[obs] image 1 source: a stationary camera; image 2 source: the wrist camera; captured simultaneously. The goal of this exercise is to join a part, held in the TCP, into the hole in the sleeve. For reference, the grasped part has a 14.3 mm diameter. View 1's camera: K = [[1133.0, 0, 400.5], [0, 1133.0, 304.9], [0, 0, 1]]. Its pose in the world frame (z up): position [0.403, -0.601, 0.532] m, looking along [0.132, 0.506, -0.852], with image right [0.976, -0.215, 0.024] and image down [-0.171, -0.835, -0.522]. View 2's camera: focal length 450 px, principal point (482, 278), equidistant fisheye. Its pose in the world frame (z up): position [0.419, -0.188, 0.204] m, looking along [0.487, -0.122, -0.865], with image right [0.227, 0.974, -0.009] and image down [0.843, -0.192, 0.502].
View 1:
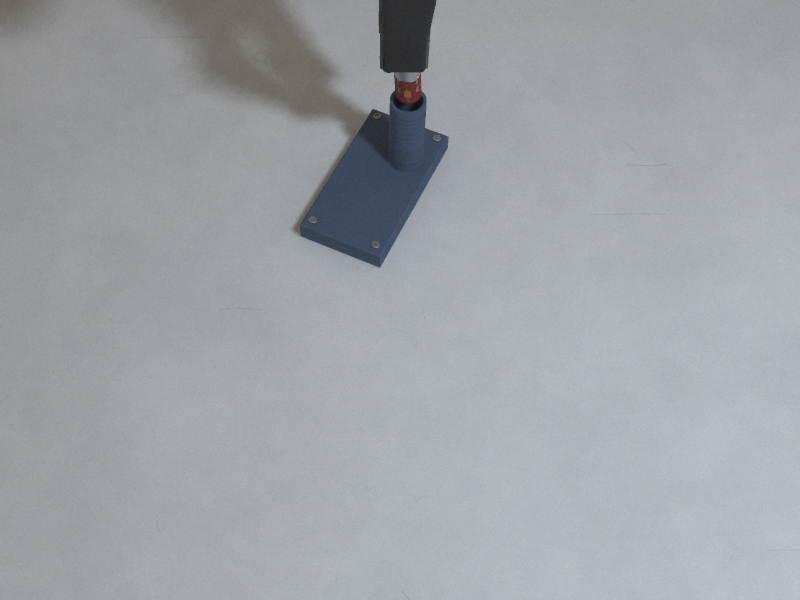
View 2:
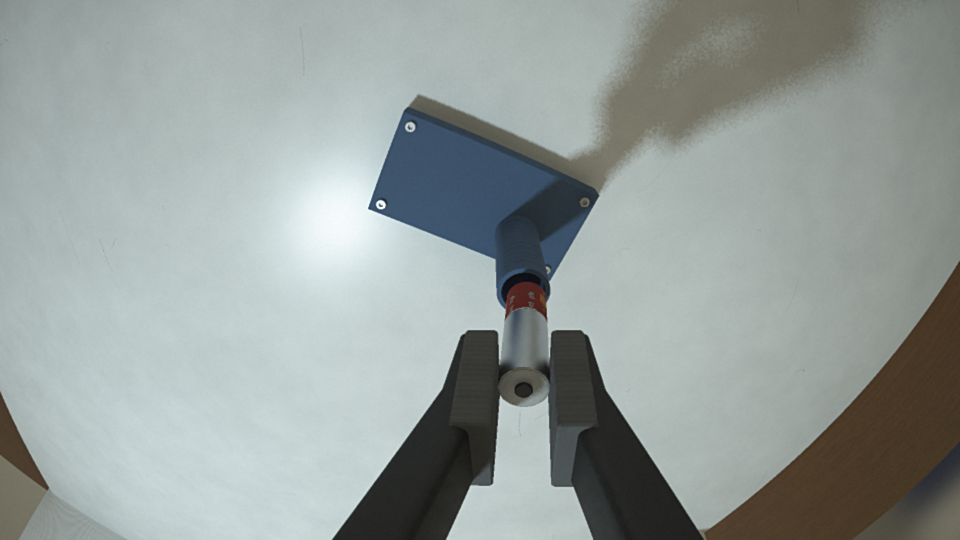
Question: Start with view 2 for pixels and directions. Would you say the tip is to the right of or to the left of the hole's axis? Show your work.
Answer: Tip at (526, 298), hole at (523, 292)
Gap along the axis ≈ 4.6 mm
Pushed straight in, it lands at (525, 292)
Its miss has a component of 2.1 px to the right
Scale that way ≈ 2.69 px/mm
Offset = 2.1 / 2.69 = 0.8 mm
So: Right
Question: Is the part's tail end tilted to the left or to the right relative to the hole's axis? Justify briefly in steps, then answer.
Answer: Tip at (526, 298)
50 mm back along its center line: (523, 388)
If it were straight, that would be at (539, 397)
The difference has a component of 14.2 px to the left
At about 3.7 px/mm, that's 14.2 / 3.7 = 3.8 mm
Its tail end leans asin(3.8 / 50) = 4° that way, so its tip points to the right
So: Left
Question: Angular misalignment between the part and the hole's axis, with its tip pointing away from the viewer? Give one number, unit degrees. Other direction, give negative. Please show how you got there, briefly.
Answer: If it were straight, the part would be seen about 33° from end-on
It's seen about 29° from end-on
Its tail end leans 33 - 29 = 4° toward the viewer, so its tip points away from the viewer
So: +4
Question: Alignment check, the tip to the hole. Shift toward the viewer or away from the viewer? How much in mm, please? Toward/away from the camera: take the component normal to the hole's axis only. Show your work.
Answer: View 2: tip at (526, 298), hole at (523, 292)
View 1: tip at (408, 93), hole at (408, 100)
Let g be the gap along the axis, d the offset away from view 2's camera, and s the offset to the right in view 2
s ≈ 0.8 mm
In view 2 it looks 2.6 mm out along the axis: 0.53 g + 0.85 d = 2.6
In view 1 it looks 0.0 mm across the axis (right is positive): 0.98 d - 0.18 s = 0.0
Solving: g = 4.7 mm, d = 0.1 mm
So: Toward, 0.1 mm
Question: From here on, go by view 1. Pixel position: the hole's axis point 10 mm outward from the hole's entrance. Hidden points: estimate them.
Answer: (408, 87)
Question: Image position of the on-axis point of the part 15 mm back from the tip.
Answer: (407, 75)
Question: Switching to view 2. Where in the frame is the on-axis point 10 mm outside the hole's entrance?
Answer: (525, 307)
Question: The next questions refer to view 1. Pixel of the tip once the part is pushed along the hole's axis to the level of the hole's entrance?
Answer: (408, 98)
